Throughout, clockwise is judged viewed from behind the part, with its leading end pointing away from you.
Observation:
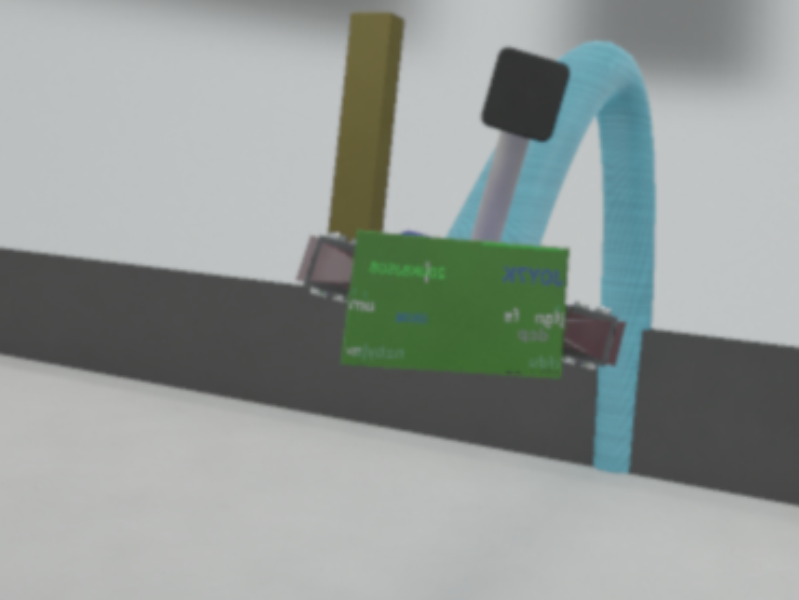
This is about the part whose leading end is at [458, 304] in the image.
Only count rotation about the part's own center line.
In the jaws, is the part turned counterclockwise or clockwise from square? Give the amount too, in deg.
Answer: clockwise, 11°
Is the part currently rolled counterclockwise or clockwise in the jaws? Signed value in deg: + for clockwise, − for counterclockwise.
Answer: 11
